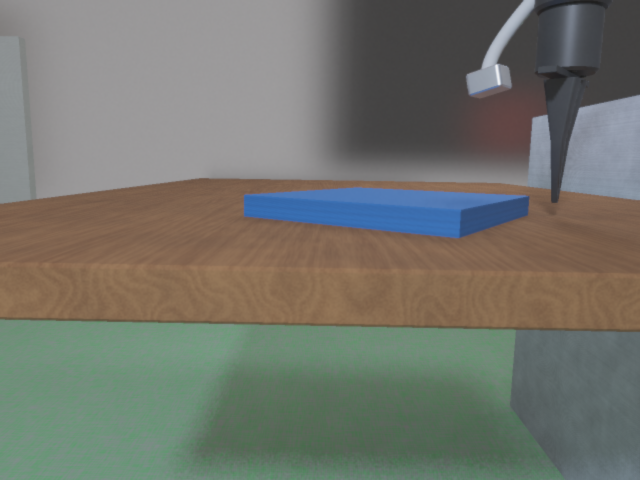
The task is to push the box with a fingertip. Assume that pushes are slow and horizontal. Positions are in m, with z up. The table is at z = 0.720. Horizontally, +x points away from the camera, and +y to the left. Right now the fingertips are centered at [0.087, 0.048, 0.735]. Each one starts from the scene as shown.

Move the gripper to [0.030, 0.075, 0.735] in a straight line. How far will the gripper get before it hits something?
All the way

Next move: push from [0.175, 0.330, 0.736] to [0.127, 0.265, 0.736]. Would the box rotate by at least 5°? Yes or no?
No

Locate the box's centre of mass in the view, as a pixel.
[393, 205]
